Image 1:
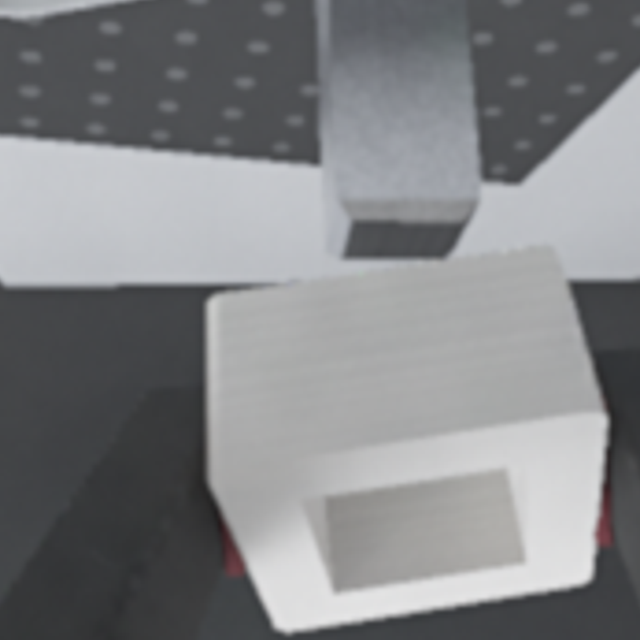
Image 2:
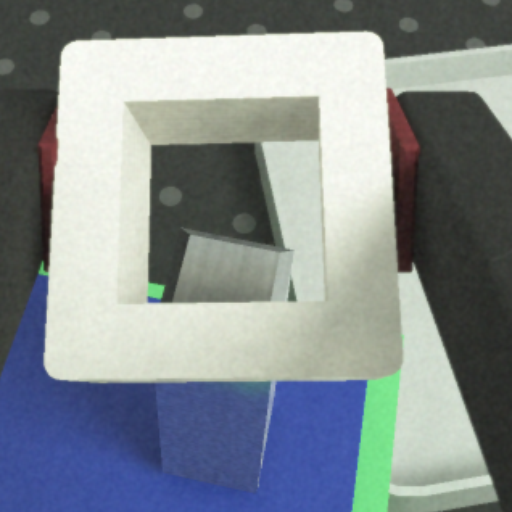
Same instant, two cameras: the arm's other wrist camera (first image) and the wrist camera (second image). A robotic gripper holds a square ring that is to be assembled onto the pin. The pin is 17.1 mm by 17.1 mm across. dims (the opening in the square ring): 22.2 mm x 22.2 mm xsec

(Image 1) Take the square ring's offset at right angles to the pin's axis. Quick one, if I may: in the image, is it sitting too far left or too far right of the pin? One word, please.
left
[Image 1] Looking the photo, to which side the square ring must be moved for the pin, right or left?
Right
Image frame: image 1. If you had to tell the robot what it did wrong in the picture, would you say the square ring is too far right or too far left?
I'd say it's too far left.
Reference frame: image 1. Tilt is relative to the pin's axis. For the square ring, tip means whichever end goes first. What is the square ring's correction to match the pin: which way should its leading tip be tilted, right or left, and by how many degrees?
Right, 4 degrees
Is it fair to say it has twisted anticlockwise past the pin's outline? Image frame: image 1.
Yes
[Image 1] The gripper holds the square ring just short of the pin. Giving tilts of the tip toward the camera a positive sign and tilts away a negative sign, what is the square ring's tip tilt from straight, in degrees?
-21°
